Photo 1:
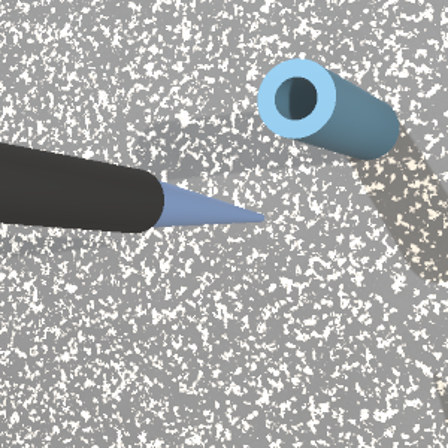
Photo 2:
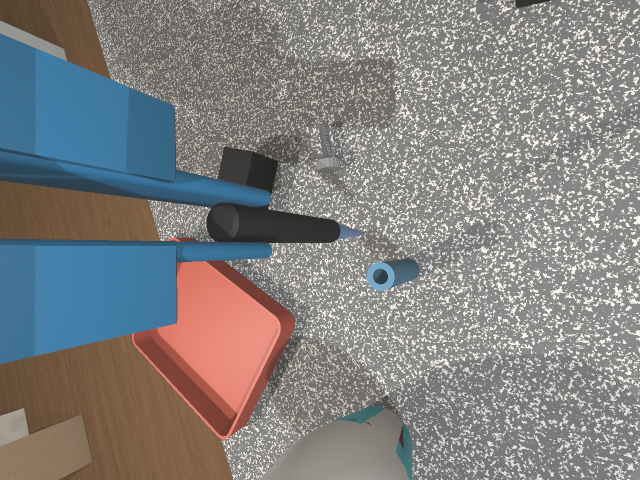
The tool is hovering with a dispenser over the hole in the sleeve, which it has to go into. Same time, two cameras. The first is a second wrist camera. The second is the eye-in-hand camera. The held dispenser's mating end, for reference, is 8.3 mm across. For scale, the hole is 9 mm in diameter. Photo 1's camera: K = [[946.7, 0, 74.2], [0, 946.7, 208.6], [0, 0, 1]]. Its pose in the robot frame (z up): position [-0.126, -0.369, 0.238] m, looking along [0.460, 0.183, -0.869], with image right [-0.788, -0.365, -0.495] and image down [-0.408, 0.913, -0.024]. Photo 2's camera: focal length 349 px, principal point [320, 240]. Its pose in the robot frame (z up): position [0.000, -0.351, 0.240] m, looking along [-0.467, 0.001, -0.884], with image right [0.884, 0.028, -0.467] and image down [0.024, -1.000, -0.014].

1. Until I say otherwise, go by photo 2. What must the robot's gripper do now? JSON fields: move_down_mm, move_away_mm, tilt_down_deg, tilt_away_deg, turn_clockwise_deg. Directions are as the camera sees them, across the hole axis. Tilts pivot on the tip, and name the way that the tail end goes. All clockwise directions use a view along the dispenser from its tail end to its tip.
{"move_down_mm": 24.8, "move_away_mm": -4.0, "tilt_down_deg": -1, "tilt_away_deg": 4, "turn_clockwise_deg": 0}
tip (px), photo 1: [260, 217]
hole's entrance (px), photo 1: [295, 98]
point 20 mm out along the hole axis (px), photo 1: [264, 85]
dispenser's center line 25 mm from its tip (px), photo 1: [205, 210]
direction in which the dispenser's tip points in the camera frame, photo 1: [0.55, 0.06, 0.83]
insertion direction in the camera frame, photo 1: [0.49, 0.02, 0.87]
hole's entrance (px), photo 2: [380, 276]
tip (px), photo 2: [363, 233]
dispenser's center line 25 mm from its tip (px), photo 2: [348, 232]
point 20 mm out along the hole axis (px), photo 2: [368, 279]
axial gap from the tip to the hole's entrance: 11.1 mm
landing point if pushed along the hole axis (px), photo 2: [370, 234]
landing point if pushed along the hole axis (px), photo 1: [278, 218]
